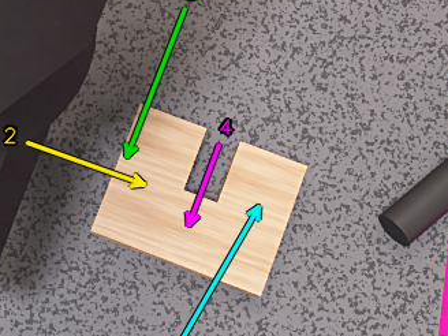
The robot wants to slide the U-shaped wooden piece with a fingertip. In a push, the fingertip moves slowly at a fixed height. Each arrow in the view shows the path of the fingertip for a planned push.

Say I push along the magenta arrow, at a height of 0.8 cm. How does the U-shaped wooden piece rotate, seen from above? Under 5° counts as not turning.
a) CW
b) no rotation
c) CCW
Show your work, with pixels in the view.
The push goes from (219, 145) to (188, 225).
In the view, it goes mostly down.
The center of mass is at (196, 204).
The push's line passes through the center of mass.
Pushing down, through the center of mass, slides it with almost no turn.
Answer: b
